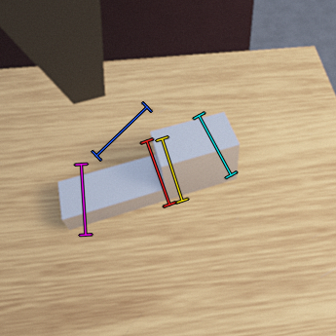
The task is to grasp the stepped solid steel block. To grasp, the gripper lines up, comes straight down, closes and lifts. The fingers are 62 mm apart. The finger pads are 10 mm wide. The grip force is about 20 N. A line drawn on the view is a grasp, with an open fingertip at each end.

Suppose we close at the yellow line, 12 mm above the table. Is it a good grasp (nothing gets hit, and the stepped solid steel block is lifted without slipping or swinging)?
Yes.
